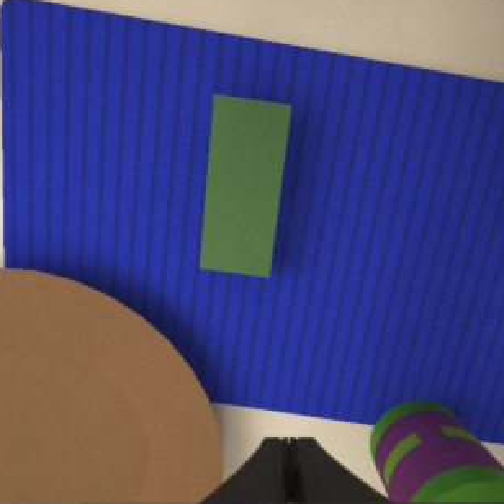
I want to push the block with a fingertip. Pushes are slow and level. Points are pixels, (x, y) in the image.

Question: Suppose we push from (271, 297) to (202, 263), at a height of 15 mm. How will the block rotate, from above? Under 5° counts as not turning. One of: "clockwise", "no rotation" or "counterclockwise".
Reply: clockwise
